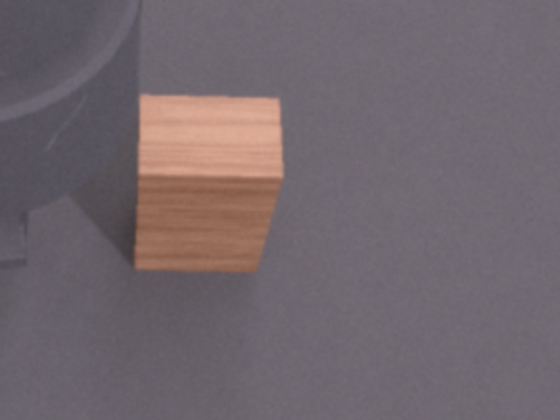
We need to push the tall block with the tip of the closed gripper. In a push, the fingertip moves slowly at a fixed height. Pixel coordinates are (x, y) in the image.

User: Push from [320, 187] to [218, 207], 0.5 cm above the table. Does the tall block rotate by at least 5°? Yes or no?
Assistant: Yes
